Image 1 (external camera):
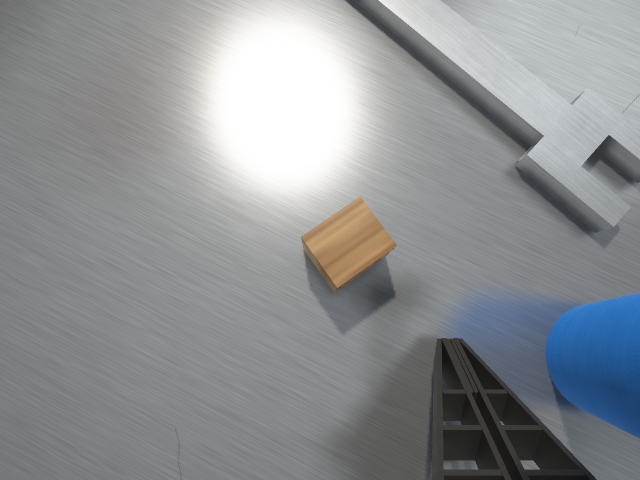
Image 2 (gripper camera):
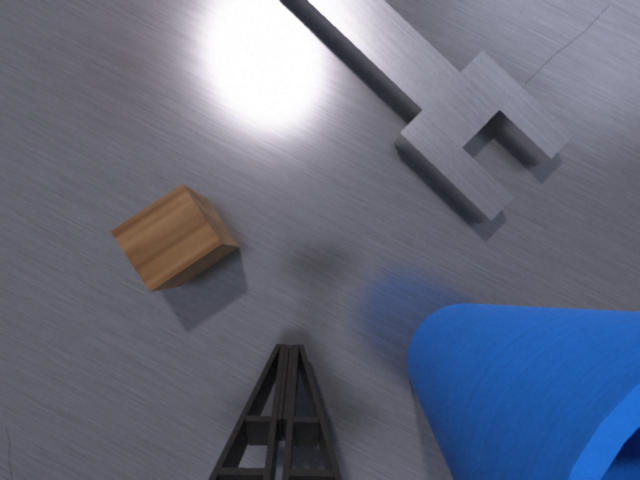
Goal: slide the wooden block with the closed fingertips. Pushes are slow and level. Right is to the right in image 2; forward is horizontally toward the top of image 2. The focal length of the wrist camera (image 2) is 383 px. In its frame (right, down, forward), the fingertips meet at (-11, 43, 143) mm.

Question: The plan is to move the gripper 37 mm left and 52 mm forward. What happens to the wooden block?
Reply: It slides, and turns counterclockwise by about 40° (seen from above).
